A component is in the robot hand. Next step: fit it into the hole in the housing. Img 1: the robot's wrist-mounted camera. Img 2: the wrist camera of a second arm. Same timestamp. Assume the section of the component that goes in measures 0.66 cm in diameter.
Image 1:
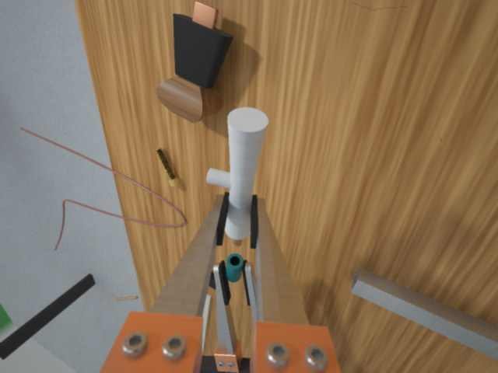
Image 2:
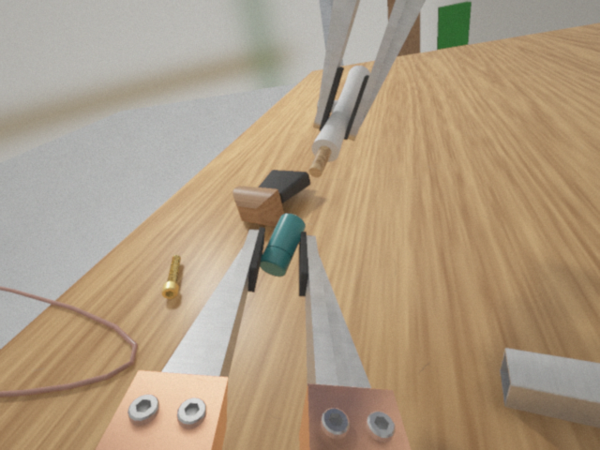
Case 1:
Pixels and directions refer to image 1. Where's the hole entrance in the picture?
(234, 260)
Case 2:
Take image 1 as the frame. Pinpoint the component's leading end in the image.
(236, 242)
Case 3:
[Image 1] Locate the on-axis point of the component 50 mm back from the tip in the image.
(241, 188)
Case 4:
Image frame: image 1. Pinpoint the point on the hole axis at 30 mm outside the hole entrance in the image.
(237, 238)
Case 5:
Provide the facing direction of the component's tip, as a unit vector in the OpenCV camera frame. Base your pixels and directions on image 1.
[-0.08, 0.65, 0.75]
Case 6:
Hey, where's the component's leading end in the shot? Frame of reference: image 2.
(315, 172)
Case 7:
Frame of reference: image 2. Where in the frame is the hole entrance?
(293, 221)
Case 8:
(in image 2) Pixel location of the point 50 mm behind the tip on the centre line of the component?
(343, 111)
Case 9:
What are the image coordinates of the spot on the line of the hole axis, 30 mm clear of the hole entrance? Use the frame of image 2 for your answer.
(315, 173)
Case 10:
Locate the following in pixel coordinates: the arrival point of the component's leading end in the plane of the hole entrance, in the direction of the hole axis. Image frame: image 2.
(293, 219)
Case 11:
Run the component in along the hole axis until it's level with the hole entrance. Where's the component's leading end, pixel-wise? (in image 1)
(234, 263)
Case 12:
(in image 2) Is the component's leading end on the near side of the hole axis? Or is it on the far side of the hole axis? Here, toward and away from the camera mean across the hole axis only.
near side
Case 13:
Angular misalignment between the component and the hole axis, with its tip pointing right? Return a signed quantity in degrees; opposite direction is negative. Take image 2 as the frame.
0
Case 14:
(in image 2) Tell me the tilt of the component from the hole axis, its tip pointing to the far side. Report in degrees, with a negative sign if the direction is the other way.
0
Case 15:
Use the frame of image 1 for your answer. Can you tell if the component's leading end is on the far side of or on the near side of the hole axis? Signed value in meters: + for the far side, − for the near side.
-0.0019
